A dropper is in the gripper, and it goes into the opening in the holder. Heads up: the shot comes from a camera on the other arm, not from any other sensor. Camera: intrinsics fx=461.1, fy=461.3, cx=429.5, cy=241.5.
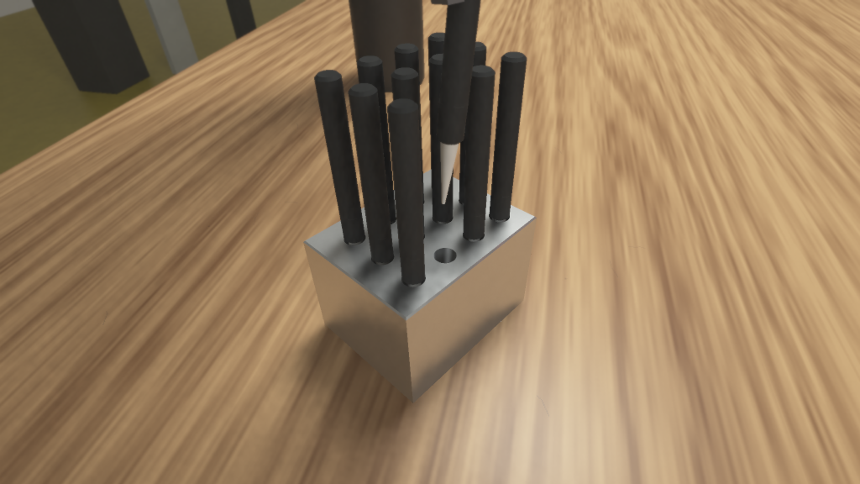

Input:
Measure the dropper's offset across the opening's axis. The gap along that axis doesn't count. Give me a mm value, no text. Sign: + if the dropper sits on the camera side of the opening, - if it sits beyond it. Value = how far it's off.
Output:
2.7
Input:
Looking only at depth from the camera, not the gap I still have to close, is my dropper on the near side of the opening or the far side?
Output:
It's on the near side.
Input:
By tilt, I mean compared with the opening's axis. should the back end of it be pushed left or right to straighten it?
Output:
left
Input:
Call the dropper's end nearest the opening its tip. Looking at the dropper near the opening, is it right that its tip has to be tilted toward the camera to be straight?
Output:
No
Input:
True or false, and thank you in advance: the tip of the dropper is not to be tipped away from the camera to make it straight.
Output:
False
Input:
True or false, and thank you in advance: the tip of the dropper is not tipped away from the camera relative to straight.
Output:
True
